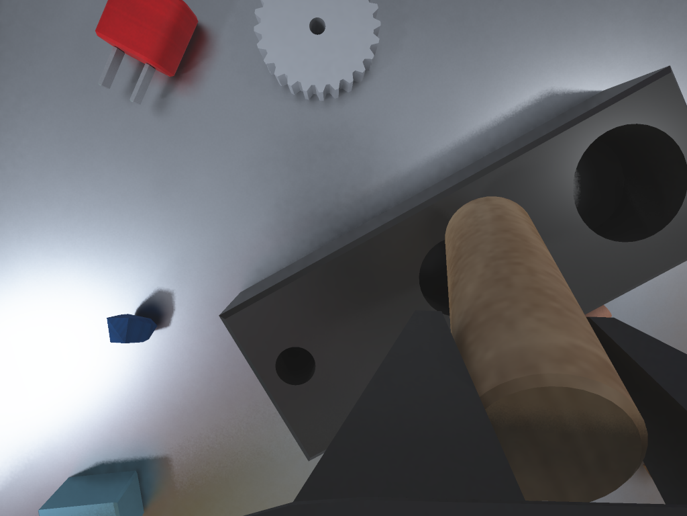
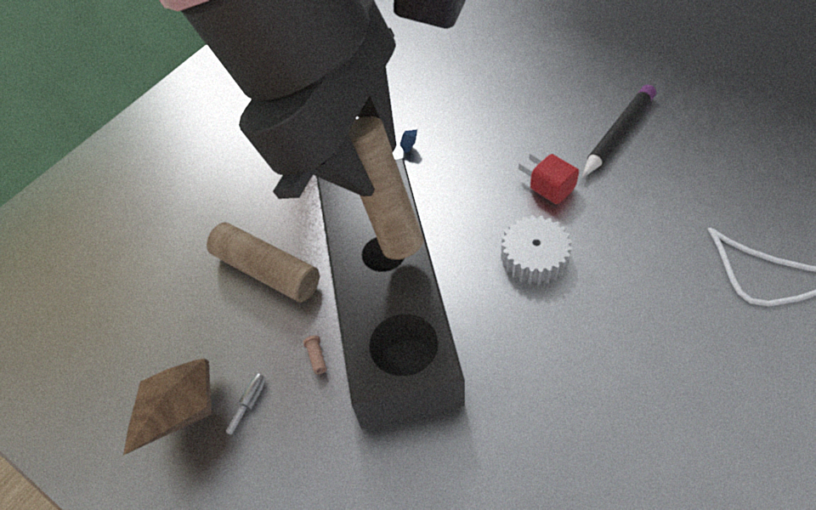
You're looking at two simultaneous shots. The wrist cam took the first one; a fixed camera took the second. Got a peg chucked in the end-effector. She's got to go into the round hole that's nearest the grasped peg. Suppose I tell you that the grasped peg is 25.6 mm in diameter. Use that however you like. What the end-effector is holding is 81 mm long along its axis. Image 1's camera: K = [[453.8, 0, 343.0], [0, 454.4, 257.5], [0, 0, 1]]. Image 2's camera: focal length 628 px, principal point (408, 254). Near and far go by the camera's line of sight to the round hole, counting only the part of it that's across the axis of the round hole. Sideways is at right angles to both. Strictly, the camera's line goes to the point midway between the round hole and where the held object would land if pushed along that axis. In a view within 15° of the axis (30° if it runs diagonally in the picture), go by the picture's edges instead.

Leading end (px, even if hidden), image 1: (488, 236)
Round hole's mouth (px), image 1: (459, 276)
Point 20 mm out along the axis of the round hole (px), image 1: (478, 289)
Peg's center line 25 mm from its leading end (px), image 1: (499, 273)
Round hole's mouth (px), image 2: (383, 253)
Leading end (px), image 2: (403, 246)
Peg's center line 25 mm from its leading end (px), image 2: (390, 213)
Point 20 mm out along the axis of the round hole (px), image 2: (380, 234)
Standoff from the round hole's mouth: 17.4 mm
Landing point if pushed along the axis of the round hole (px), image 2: (405, 262)
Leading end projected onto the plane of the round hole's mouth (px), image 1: (470, 231)

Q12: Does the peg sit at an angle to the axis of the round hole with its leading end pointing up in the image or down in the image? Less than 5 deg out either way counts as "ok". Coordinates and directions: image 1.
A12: Up

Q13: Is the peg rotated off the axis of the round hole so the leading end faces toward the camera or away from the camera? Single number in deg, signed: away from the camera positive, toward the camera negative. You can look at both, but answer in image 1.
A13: 4

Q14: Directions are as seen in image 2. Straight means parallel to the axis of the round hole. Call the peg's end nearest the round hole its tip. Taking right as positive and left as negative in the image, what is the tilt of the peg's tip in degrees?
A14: 10°

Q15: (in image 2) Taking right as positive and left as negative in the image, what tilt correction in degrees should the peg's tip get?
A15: -10°
